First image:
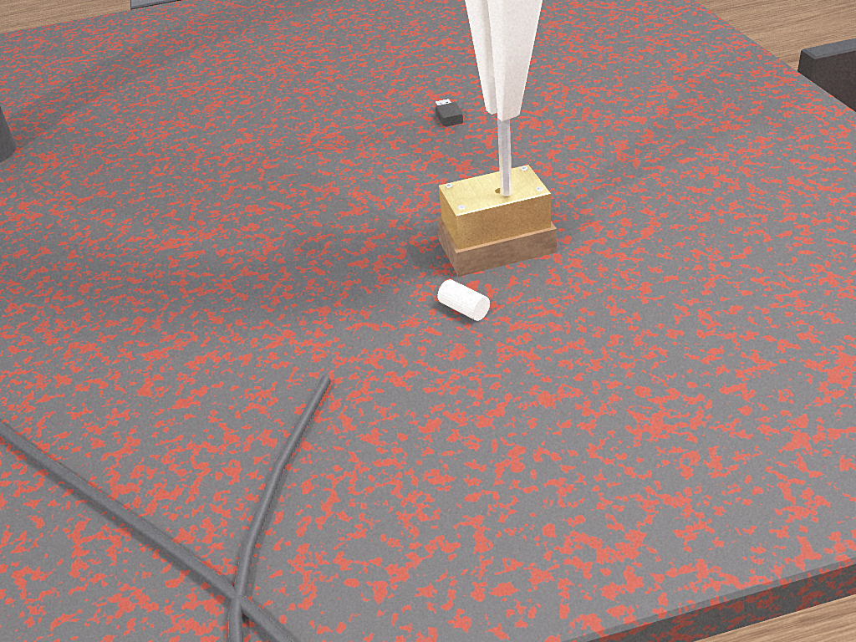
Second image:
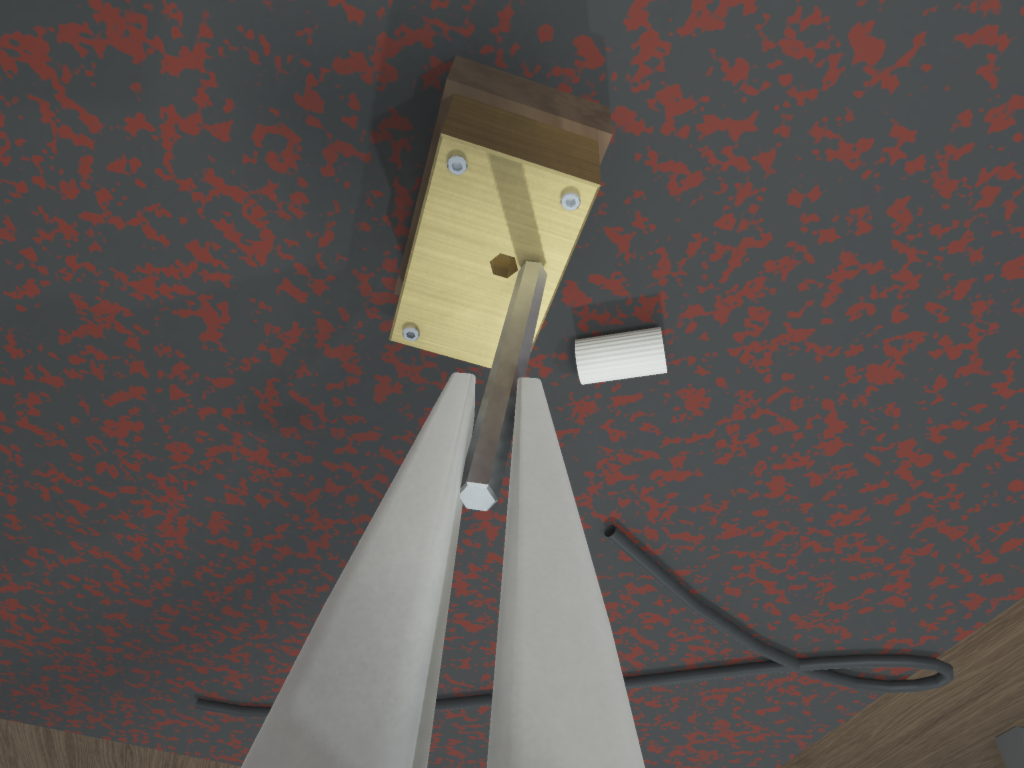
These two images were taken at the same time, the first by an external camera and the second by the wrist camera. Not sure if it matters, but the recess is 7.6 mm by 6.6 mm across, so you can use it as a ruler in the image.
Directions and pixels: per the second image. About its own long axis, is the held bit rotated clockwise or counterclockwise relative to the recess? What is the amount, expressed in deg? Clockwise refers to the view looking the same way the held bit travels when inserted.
Counterclockwise, 15 deg

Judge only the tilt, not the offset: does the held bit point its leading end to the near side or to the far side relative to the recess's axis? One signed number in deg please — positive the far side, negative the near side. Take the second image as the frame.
3

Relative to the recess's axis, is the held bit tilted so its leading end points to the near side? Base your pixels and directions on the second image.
No
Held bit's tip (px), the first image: [506, 194]
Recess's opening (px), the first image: [500, 190]
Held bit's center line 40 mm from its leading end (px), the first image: [504, 134]
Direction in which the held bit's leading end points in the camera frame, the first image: [0.09, 0.82, 0.56]
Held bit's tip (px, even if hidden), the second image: [533, 272]
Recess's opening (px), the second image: [503, 265]
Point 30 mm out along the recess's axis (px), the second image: [493, 337]
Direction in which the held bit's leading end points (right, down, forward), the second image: [0.14, -0.60, 0.79]
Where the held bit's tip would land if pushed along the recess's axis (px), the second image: [533, 269]
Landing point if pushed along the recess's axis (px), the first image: [506, 196]

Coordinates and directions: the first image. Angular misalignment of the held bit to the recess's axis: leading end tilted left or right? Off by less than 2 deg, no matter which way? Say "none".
none
